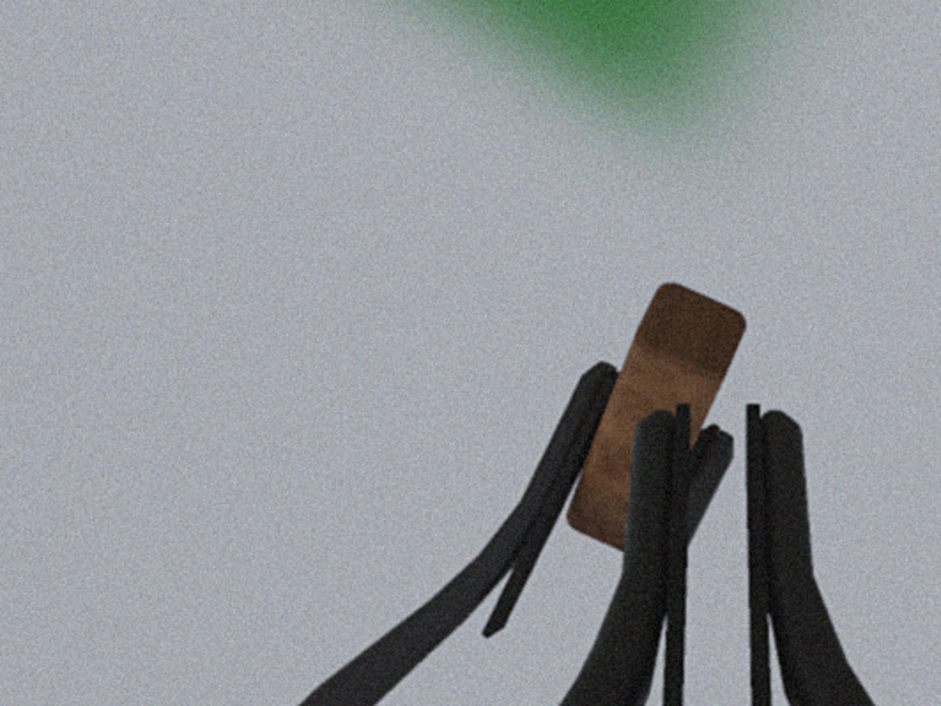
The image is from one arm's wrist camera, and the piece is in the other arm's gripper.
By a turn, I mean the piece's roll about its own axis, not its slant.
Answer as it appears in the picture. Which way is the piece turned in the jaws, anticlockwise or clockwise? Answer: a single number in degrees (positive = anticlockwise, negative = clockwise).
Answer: 12
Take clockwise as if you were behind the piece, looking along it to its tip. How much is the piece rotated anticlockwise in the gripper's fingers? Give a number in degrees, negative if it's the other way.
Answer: -12
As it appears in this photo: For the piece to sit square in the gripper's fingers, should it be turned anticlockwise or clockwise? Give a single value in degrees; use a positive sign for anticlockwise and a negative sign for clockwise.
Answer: -12
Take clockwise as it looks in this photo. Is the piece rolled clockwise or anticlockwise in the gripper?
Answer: anticlockwise
